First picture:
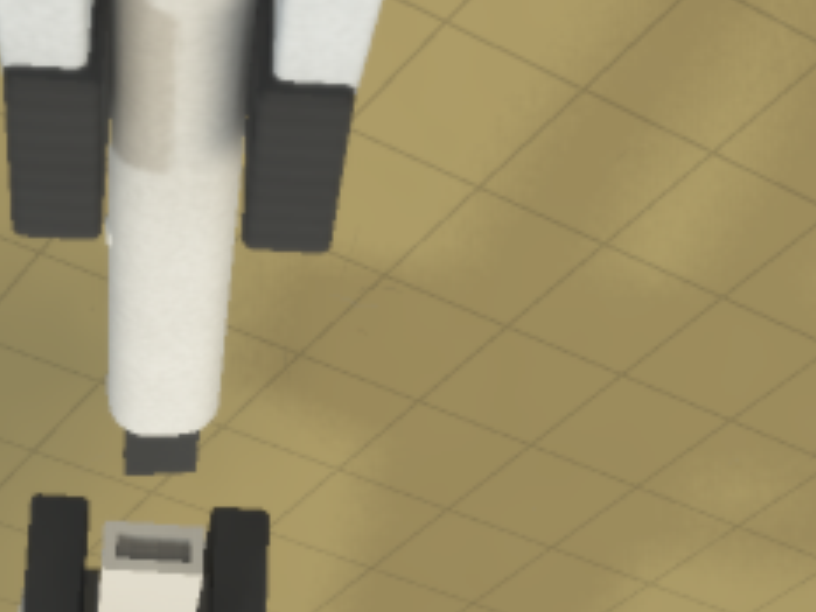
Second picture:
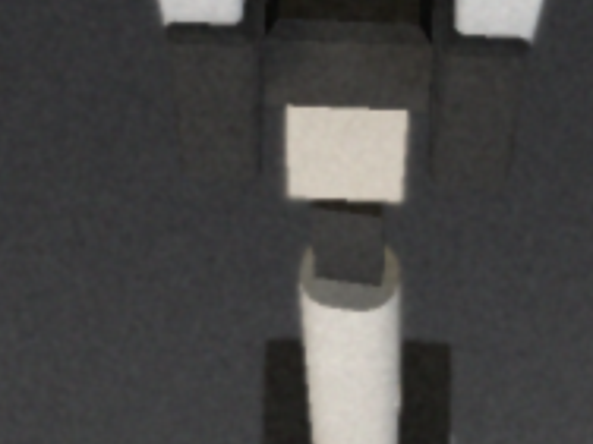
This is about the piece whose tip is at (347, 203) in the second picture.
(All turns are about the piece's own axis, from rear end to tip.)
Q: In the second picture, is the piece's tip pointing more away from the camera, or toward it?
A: Toward
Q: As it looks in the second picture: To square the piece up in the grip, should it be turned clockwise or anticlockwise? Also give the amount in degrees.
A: Anticlockwise, 7°
